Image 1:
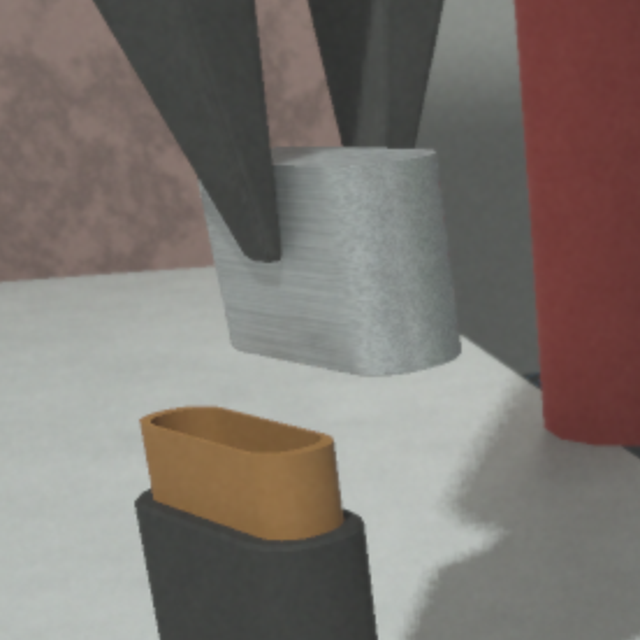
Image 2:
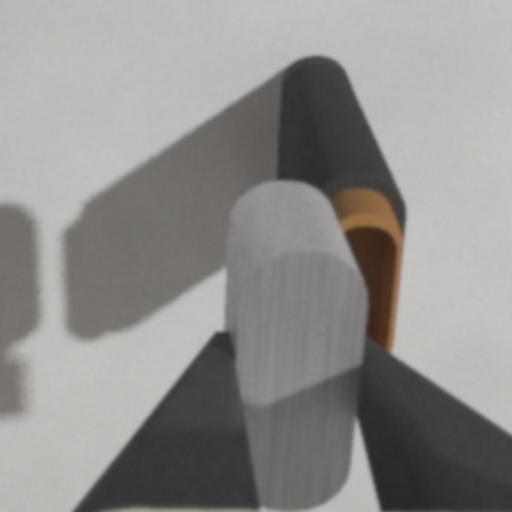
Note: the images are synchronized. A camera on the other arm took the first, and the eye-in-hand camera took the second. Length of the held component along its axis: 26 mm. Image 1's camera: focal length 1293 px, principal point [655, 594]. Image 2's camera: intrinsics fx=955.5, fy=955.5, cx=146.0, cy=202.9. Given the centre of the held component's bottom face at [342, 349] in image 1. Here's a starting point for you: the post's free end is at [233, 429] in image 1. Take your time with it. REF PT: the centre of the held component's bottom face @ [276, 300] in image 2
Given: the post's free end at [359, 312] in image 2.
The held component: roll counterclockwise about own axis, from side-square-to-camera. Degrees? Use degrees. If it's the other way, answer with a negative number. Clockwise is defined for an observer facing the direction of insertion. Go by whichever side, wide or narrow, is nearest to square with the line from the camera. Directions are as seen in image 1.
34

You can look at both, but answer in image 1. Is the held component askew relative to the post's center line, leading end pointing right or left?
right

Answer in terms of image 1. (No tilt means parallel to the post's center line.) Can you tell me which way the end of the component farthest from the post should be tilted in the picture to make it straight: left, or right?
Right

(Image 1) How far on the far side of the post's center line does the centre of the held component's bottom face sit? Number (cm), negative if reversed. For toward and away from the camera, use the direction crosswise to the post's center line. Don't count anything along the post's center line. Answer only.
0.2

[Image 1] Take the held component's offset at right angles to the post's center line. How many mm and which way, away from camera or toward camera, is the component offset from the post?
2 mm away from the camera.

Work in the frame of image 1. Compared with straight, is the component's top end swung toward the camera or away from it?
The top end is swung toward the camera.

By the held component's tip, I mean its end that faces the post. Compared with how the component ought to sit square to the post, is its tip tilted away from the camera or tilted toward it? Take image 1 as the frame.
Away from the camera
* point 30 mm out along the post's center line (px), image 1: [199, 206]
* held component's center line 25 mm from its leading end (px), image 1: [311, 165]
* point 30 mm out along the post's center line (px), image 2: [385, 411]
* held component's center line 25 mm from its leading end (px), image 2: [295, 384]
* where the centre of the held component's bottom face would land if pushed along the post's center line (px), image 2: [274, 274]
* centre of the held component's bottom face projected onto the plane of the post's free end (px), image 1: [350, 414]

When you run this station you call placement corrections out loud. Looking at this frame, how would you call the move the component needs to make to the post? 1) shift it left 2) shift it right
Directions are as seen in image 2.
2

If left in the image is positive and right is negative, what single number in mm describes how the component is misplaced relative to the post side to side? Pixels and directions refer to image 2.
+13 mm
